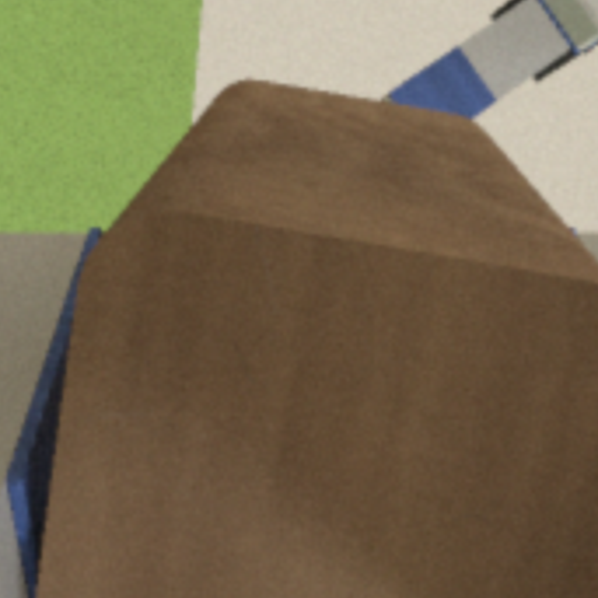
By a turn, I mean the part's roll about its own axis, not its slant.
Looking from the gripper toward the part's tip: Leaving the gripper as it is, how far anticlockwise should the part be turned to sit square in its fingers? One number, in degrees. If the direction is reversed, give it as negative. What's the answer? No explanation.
+10
